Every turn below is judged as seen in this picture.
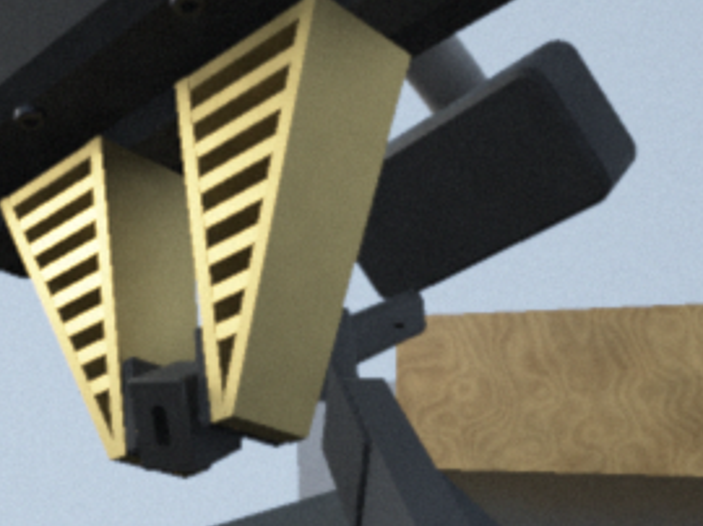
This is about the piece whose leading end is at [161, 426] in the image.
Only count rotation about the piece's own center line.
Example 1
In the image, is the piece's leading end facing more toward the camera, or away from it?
toward

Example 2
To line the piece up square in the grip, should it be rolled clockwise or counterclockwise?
counterclockwise
